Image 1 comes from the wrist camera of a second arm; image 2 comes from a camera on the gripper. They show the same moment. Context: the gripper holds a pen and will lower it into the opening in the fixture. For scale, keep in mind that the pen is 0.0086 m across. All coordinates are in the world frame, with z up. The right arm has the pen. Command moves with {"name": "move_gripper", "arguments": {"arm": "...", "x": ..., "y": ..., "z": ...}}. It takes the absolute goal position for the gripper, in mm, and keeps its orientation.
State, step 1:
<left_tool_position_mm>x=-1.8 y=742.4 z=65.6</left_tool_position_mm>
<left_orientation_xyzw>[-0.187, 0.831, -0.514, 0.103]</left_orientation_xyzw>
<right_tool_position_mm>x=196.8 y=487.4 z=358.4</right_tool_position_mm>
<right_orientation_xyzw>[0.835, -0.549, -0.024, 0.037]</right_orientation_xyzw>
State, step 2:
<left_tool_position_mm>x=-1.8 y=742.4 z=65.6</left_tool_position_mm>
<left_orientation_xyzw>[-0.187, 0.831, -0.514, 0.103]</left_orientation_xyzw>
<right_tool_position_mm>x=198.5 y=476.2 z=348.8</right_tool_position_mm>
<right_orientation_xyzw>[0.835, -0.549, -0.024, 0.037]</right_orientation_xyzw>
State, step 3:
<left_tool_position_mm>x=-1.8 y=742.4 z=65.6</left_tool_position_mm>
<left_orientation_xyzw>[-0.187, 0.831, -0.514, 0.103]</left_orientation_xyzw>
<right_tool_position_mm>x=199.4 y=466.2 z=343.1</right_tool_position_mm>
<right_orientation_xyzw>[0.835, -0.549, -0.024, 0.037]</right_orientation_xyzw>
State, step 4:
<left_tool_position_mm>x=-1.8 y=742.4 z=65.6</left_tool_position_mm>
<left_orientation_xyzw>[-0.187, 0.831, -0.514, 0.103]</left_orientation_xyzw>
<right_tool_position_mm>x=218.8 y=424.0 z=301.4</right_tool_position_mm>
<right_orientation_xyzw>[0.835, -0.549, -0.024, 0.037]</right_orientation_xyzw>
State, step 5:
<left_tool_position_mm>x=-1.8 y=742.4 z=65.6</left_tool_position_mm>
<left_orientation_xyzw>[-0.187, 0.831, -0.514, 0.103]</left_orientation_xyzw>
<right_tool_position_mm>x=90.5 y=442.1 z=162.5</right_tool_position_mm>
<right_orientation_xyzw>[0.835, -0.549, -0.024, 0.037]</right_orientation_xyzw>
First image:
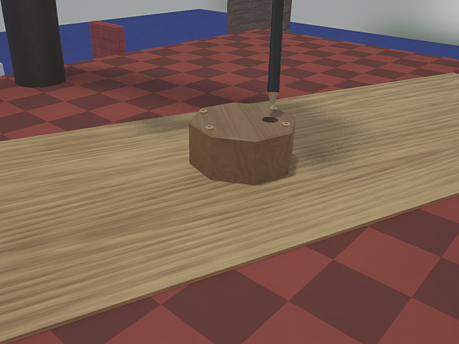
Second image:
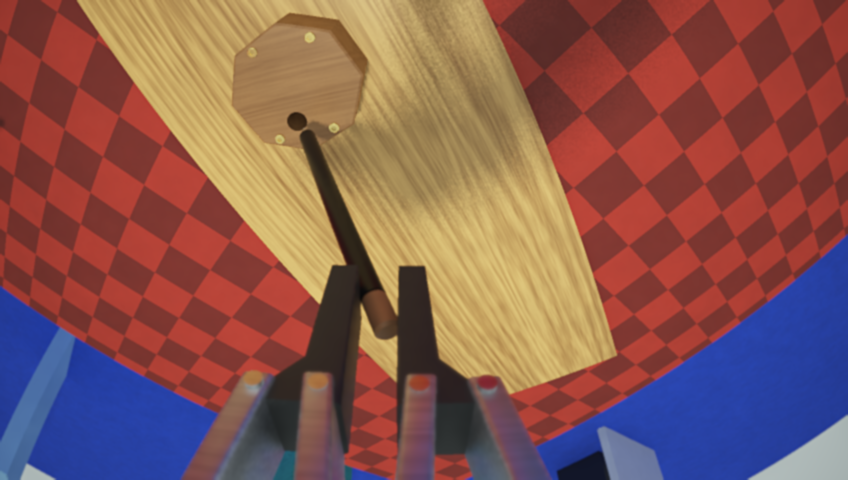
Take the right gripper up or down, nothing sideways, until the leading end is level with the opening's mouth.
{"name": "move_gripper", "arguments": {"arm": "right", "x": 90.5, "y": 442.1, "z": 156.2}}
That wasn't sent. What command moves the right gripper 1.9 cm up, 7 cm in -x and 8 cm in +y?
{"name": "move_gripper", "arguments": {"arm": "right", "x": 20.5, "y": 522.1, "z": 181.5}}
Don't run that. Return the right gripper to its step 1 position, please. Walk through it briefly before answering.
Now at x=90.5 y=442.1 z=162.5
Move by x=106.3 y=45.3 z=195.9
x: 90.5 + 106.3 = 196.8
y: 442.1 + 45.3 = 487.4
z: 162.5 + 195.9 = 358.4
Answer: {"name": "move_gripper", "arguments": {"arm": "right", "x": 196.8, "y": 487.4, "z": 358.4}}
